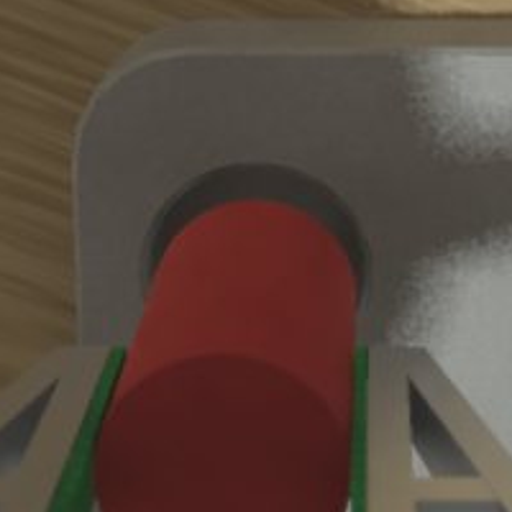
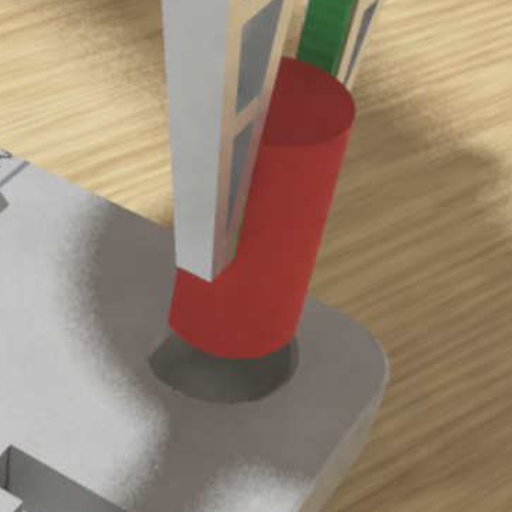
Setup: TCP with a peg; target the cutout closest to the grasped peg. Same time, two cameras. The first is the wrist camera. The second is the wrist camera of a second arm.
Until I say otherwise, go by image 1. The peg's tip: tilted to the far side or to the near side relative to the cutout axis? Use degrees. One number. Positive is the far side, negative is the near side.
0
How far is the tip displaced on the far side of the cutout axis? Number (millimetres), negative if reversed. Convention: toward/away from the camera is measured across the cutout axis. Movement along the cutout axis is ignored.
-1
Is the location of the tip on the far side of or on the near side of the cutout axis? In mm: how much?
near side, 1 mm
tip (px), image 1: [255, 296]
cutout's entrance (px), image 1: [256, 275]
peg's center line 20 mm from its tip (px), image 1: [239, 383]
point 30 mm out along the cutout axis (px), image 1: [230, 402]
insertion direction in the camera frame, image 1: [0.01, -0.17, 0.99]
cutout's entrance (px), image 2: [217, 343]
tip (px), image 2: [230, 308]
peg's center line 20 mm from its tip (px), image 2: [253, 201]
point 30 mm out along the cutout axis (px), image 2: [252, 186]
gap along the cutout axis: 8 mm
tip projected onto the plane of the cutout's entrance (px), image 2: [221, 348]
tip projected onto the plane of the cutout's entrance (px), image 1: [260, 267]
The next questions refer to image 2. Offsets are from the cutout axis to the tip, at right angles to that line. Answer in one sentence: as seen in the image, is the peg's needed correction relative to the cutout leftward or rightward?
Its needed correction is leftward.
